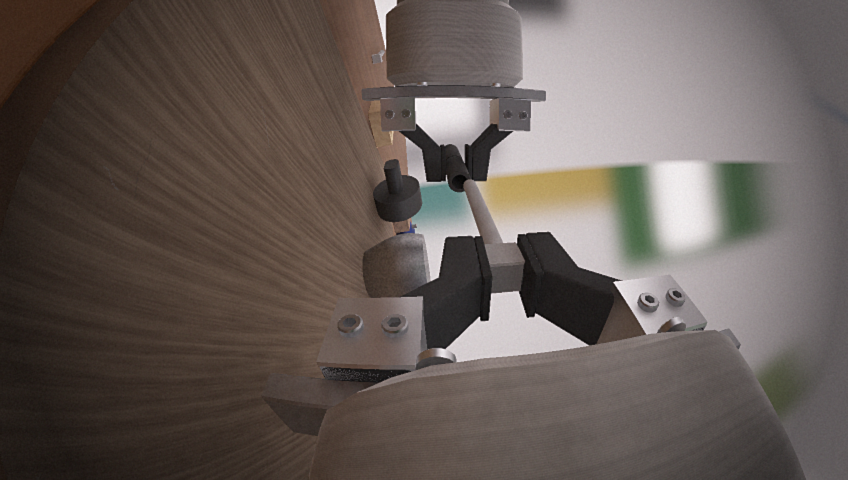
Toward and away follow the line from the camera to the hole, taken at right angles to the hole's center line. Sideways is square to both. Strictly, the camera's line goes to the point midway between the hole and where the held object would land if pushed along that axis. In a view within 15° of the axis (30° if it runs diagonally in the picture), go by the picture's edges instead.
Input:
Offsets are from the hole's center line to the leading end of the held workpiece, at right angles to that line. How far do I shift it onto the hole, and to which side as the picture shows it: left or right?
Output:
3.9 mm to the left

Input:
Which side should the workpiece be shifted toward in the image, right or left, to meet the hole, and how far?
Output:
Left, 3.9 mm

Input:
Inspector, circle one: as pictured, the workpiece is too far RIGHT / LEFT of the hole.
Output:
Right

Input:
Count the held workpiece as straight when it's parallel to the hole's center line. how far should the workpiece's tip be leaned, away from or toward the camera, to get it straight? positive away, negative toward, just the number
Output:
-1.6°
